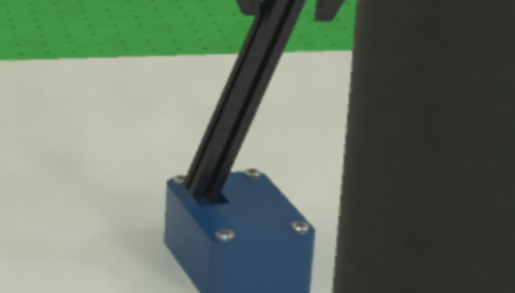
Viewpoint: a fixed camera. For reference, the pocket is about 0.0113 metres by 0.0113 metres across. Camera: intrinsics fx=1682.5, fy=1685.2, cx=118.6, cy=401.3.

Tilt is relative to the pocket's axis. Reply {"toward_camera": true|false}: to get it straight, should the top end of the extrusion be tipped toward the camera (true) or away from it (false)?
{"toward_camera": true}
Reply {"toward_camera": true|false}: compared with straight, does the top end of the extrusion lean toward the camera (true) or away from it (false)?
{"toward_camera": false}
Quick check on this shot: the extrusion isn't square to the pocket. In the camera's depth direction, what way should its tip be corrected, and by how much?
Away from the camera, 8°
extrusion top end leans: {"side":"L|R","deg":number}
{"side":"R","deg":20}
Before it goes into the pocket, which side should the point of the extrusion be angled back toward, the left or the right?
It should be angled back toward the right.
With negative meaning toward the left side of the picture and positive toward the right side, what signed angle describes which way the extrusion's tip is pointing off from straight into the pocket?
-20°
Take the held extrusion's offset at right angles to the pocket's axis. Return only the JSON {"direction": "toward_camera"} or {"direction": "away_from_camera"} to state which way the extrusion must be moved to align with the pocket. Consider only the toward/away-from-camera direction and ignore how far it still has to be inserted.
{"direction": "away_from_camera"}
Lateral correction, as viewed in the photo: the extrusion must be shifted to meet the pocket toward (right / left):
Right
